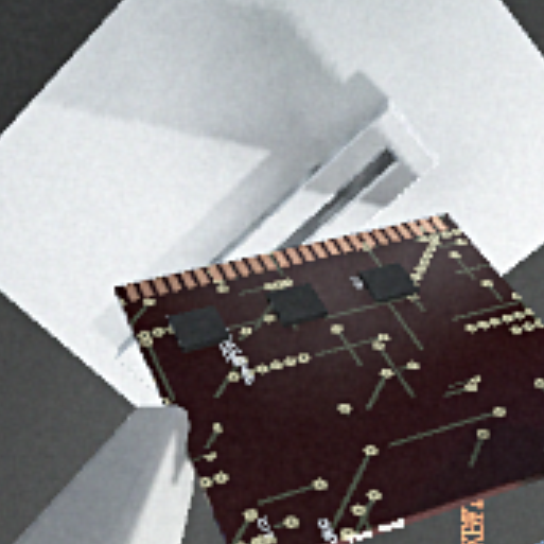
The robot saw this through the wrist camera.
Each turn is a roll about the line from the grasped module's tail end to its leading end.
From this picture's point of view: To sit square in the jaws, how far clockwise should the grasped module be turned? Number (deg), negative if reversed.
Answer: -4
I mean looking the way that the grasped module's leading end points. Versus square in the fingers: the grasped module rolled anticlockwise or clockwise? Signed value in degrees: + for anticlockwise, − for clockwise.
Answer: -4
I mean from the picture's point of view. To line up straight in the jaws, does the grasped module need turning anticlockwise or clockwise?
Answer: Anticlockwise
